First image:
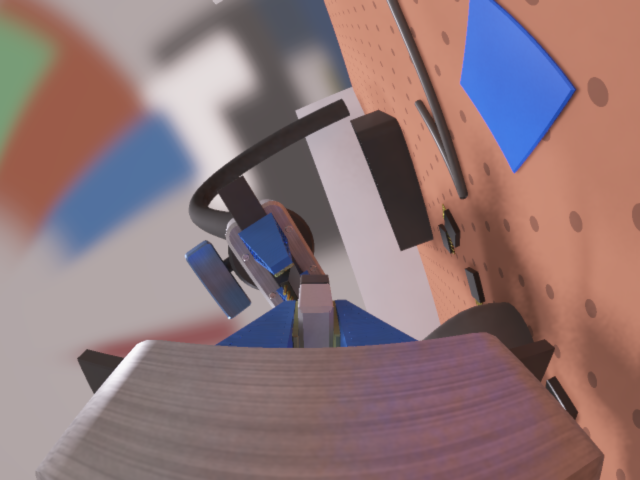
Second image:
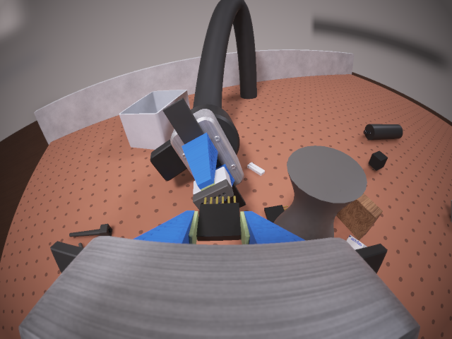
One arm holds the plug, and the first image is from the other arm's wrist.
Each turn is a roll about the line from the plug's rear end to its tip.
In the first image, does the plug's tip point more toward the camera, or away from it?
Toward
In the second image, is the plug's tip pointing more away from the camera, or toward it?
Away
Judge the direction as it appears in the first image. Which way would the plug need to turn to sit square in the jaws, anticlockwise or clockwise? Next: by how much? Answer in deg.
5 deg anticlockwise
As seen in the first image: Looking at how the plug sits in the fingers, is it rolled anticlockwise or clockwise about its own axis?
Clockwise
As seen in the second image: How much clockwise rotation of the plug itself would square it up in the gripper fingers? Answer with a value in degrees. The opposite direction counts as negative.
+5
